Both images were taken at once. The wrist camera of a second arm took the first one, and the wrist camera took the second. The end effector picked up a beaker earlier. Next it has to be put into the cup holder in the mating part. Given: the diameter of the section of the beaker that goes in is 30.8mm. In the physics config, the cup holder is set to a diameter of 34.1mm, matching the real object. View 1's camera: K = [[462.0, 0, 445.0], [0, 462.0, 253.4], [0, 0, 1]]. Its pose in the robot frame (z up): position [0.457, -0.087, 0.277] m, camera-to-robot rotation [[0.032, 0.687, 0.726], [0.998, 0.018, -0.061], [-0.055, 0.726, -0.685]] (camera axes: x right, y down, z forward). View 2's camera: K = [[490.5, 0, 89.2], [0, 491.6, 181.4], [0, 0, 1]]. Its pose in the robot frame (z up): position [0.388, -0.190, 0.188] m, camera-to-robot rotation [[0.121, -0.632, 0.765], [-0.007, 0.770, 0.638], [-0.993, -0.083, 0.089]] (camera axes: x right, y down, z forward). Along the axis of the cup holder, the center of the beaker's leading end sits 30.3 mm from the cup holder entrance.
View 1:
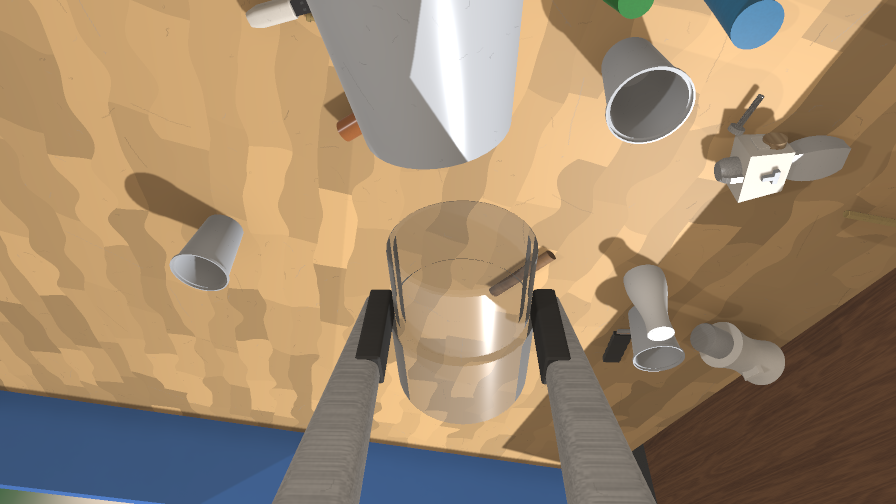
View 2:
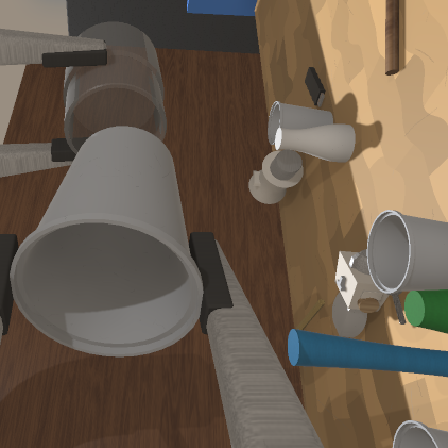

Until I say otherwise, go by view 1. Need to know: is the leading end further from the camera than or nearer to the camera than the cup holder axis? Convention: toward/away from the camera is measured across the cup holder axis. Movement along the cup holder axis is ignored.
Further

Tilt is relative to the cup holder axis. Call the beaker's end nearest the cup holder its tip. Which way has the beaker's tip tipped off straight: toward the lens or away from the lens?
Away from the lens, by 7°.

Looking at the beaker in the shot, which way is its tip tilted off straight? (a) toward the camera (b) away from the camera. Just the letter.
b

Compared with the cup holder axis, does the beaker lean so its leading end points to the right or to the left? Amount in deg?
5° right

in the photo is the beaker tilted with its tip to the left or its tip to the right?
right

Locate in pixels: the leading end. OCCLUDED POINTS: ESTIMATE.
(437, 123)

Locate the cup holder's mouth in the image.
(461, 241)

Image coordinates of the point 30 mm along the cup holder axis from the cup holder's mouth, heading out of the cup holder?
(461, 128)

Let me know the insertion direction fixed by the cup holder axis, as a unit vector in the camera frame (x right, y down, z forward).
[0.03, 0.76, 0.65]

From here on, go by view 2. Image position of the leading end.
(124, 170)

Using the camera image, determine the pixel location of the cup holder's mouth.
(115, 129)

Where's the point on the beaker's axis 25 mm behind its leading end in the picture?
(116, 220)

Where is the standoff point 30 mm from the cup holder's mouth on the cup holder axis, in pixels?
(117, 182)

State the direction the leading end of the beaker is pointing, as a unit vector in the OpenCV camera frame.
[0.15, -0.56, 0.81]

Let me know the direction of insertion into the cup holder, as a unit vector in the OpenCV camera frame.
[0.01, -0.64, 0.77]

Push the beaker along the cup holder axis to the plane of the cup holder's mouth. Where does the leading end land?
(120, 117)

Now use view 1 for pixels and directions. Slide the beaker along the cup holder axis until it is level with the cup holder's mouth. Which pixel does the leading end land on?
(441, 237)
